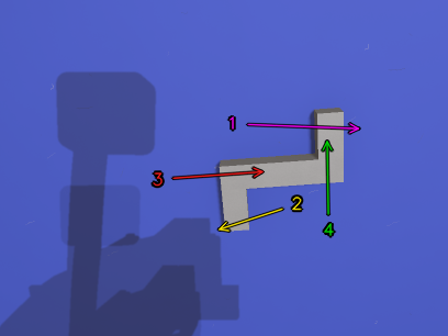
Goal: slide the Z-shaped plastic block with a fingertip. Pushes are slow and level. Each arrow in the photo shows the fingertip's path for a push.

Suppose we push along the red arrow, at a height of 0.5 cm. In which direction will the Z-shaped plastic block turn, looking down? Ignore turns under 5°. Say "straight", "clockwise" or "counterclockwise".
straight
